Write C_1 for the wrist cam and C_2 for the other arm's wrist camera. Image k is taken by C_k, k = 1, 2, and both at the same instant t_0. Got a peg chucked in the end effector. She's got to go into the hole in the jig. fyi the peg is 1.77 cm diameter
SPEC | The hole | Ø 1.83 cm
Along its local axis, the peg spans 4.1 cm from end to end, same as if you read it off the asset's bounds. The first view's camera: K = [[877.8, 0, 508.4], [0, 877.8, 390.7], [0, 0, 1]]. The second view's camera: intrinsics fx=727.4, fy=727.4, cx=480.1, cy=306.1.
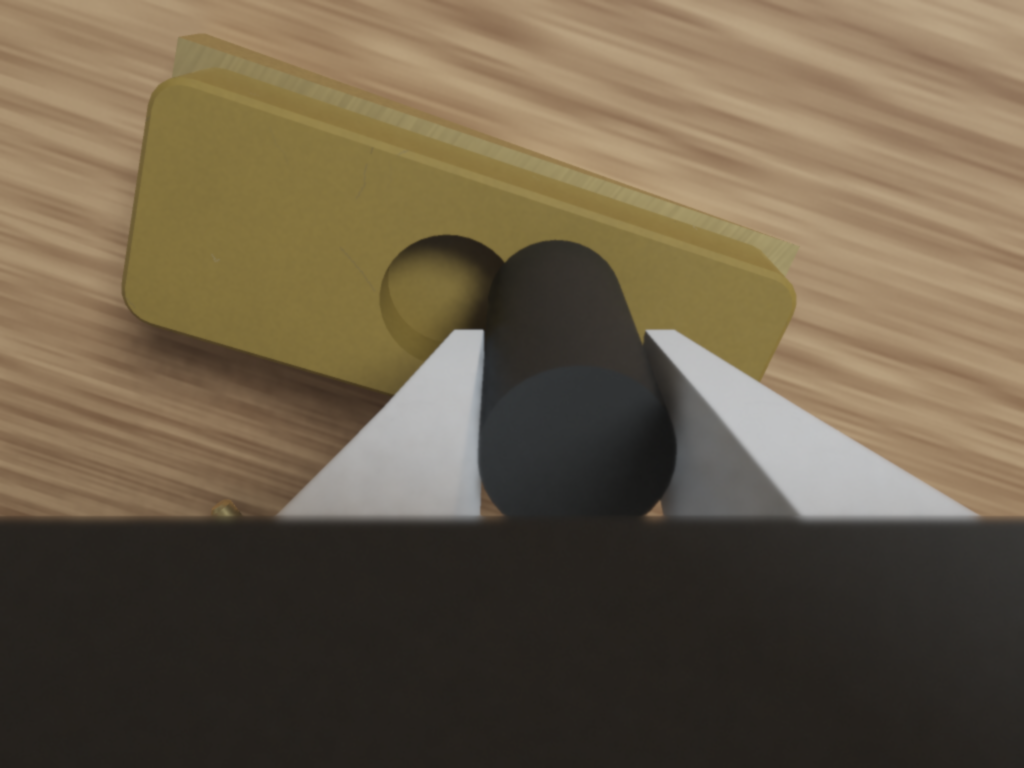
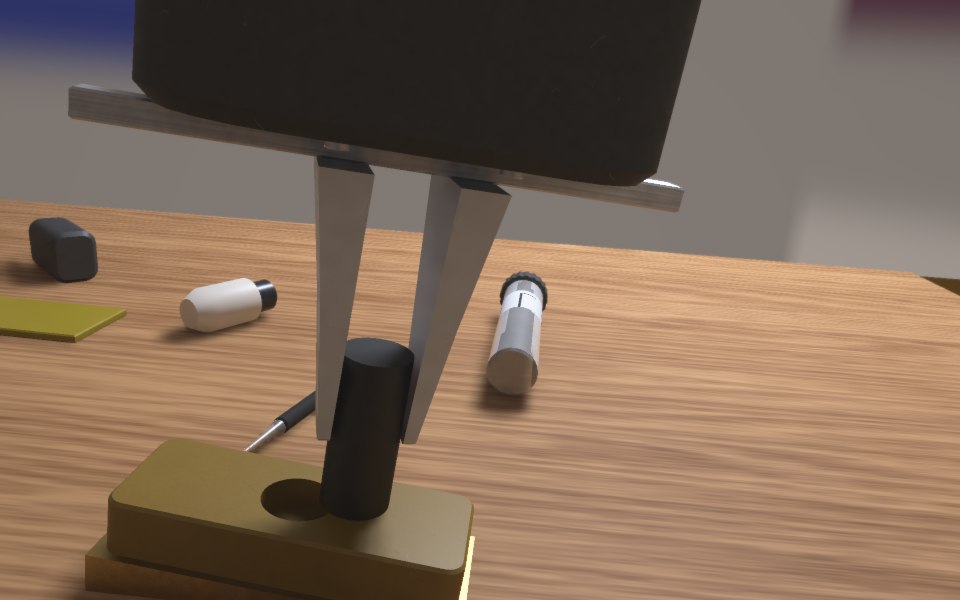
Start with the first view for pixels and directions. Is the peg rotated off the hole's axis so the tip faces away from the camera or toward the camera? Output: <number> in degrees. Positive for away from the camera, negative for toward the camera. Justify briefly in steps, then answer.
Tip at (554, 306)
30 mm back along its center line: (569, 404)
If it were straight, that would be at (567, 406)
The difference has a component of 2.1 px toward the camera
At about 9.03 px/mm, that's 2.1 / 9.03 = 0.2 mm
Its tail end leans asin(0.2 / 30) = 0° that way
=> 0

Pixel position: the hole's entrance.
(449, 303)

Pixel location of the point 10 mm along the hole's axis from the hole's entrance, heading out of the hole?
(443, 330)

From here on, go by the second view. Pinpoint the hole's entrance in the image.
(298, 498)

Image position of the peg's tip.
(354, 499)

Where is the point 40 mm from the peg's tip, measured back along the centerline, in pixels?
(377, 355)

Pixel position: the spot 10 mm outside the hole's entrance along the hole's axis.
(302, 464)

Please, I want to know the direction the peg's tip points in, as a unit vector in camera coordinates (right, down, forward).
[-0.19, 0.94, 0.30]

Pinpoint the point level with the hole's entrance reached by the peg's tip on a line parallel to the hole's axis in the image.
(354, 500)

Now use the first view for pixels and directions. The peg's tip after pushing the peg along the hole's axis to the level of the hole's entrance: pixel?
(554, 305)
